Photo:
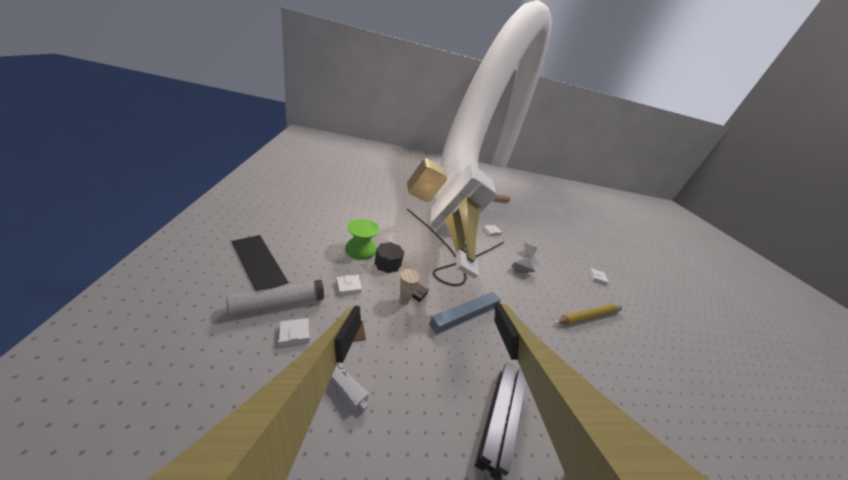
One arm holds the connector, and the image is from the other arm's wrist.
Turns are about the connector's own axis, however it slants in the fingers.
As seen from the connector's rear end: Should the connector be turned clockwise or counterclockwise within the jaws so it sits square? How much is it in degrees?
clockwise, 2°
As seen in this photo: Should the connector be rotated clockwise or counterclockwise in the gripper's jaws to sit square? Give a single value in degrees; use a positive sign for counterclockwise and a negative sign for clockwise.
2
